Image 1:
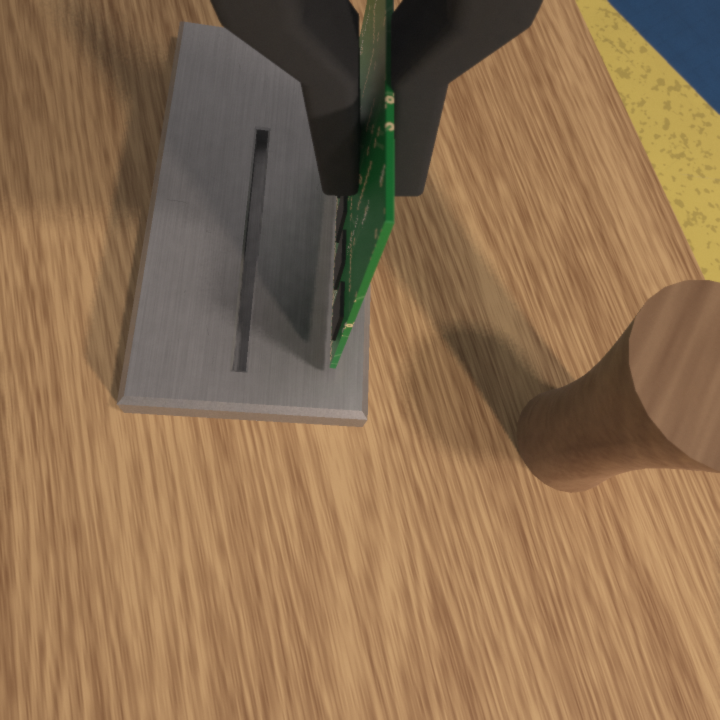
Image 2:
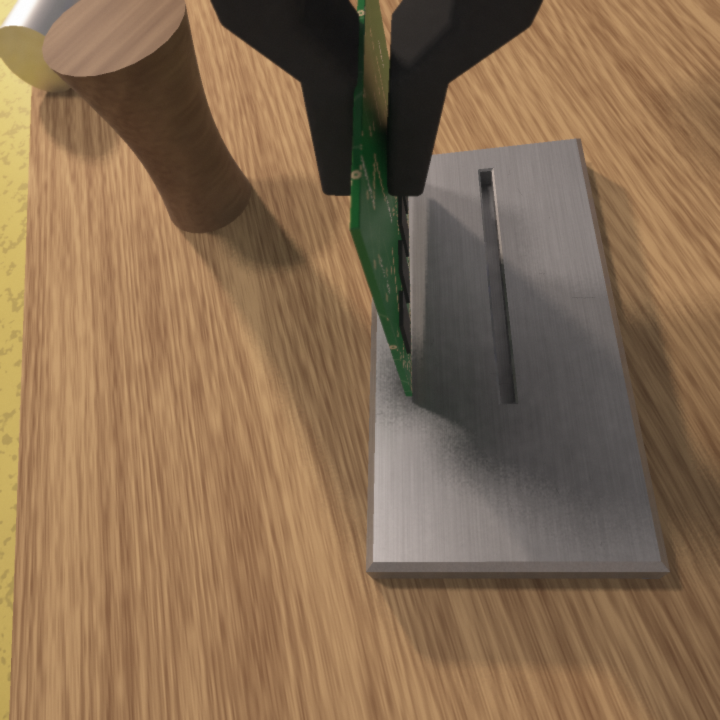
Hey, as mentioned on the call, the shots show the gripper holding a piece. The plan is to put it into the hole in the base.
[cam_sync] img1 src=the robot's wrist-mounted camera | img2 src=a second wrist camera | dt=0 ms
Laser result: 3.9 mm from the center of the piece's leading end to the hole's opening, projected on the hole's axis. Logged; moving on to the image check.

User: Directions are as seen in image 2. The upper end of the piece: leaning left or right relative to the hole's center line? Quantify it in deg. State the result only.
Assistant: 1 degree left

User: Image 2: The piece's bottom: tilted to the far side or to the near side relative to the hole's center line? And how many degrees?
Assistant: 2 degrees to the far side

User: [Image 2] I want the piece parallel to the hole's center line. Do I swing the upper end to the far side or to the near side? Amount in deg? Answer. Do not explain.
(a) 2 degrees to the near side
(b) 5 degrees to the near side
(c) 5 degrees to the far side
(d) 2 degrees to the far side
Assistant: d

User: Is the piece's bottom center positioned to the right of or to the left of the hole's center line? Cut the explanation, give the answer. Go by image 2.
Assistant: Left
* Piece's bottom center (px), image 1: (337, 243)
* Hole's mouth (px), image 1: (251, 240)
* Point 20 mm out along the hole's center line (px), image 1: (250, 199)
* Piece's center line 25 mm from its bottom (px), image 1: (352, 188)
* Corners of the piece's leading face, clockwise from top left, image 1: (338, 141), (343, 141), (335, 363), (329, 362)
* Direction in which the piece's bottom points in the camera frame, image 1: [-0.18, 0.36, 0.92]
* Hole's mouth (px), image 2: (495, 273)
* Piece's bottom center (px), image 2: (407, 270)
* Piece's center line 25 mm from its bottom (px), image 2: (393, 210)
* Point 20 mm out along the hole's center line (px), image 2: (497, 224)
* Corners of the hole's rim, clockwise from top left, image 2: (479, 170), (491, 169), (515, 401), (501, 402)
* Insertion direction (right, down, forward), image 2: [0.17, 0.47, 0.87]
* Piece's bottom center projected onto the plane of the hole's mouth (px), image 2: (408, 278)
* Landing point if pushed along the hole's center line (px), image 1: (335, 250)

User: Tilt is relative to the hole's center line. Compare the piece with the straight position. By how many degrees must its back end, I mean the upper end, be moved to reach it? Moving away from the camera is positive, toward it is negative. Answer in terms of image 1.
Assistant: -2°

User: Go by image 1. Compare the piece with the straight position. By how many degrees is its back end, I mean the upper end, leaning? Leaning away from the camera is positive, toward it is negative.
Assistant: +2°

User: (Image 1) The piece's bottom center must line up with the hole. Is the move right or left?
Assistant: Left

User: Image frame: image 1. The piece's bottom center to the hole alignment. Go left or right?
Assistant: Left
